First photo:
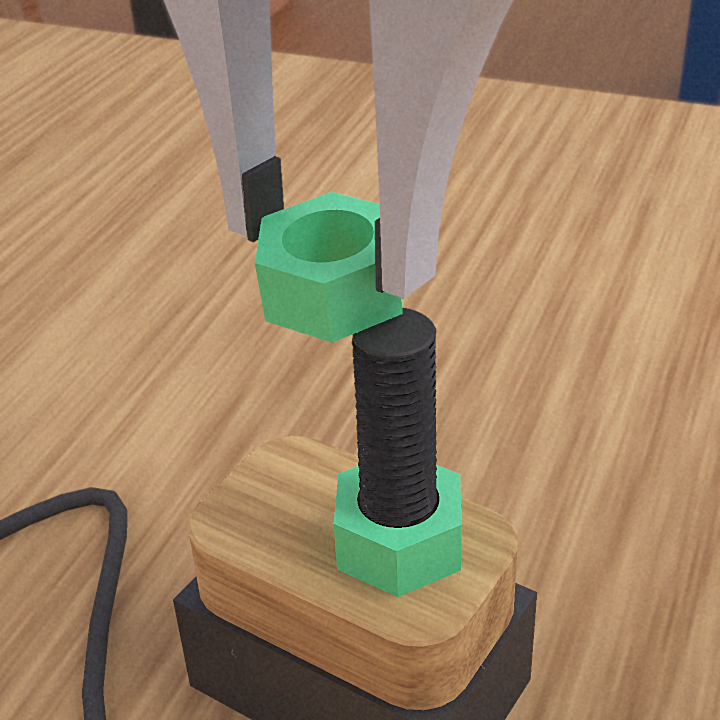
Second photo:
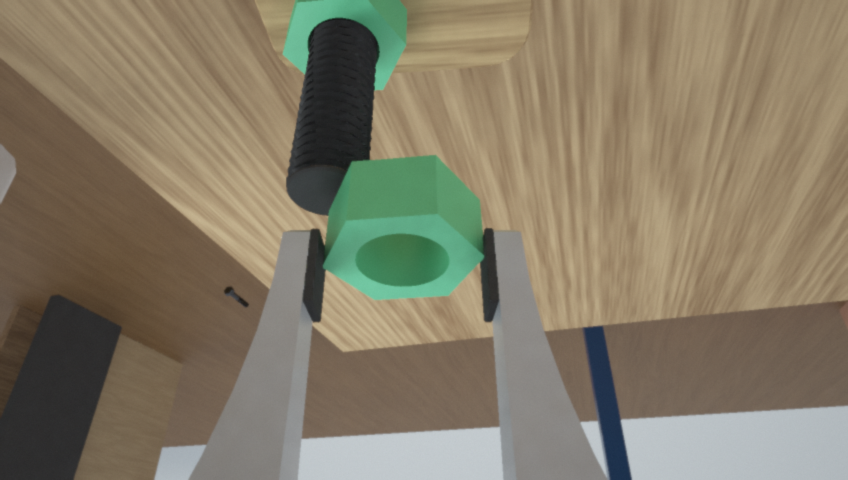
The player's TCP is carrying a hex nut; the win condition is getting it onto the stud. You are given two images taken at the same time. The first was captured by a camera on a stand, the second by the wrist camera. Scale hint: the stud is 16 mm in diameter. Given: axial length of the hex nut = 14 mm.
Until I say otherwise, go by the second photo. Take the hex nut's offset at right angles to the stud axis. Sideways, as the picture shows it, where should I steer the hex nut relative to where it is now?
Further left

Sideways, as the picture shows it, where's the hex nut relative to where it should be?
Too far right

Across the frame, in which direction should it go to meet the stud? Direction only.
left

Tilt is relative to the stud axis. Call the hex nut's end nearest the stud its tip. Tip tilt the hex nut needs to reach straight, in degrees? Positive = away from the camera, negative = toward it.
-4.3°

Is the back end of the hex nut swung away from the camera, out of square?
No
